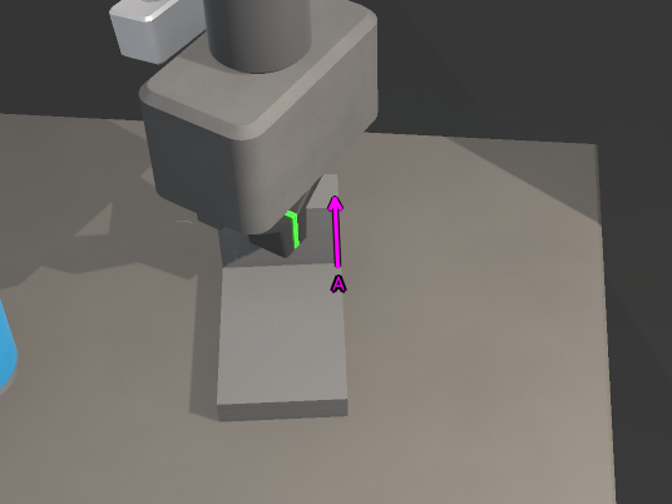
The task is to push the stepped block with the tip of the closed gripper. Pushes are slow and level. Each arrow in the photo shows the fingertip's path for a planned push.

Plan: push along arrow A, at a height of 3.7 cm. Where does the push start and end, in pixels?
From (337, 265) to (334, 198)

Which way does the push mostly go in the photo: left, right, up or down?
up

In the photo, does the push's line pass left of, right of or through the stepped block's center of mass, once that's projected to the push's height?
Right of it

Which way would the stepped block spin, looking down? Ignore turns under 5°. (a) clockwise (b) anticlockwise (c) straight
b
